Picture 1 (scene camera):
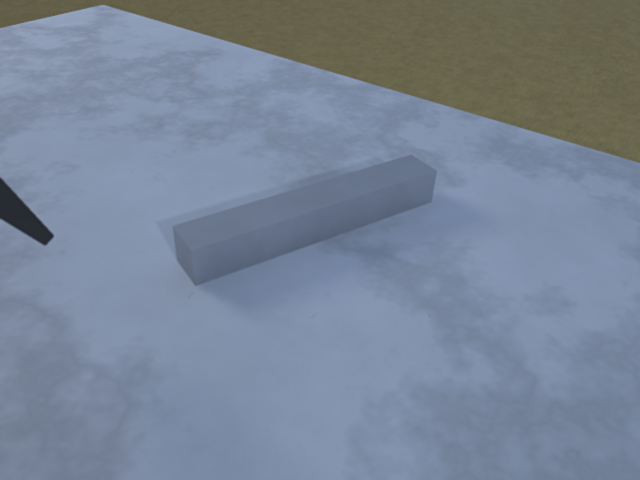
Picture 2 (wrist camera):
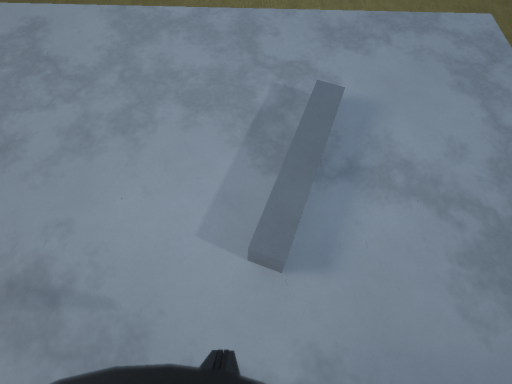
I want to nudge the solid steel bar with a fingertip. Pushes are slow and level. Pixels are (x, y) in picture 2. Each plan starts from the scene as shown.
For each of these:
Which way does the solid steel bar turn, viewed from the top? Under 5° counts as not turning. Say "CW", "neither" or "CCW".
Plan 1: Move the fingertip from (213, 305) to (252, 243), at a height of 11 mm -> neither
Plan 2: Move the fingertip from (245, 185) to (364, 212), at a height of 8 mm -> CCW
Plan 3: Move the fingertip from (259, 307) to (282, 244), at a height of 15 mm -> neither
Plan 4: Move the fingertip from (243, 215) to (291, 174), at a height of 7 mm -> CCW
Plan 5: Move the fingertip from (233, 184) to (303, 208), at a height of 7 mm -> CCW
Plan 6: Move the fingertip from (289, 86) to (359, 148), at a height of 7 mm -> CW
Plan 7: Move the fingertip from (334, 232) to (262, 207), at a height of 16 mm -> CW
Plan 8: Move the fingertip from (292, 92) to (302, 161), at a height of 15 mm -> CW
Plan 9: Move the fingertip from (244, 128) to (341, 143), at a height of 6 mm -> CW
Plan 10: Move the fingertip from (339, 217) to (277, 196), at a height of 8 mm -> CW
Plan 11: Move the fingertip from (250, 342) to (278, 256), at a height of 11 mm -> neither
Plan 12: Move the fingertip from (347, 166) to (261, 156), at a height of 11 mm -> CCW
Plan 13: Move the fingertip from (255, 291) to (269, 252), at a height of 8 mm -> neither
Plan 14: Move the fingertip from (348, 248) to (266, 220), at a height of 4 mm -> CW
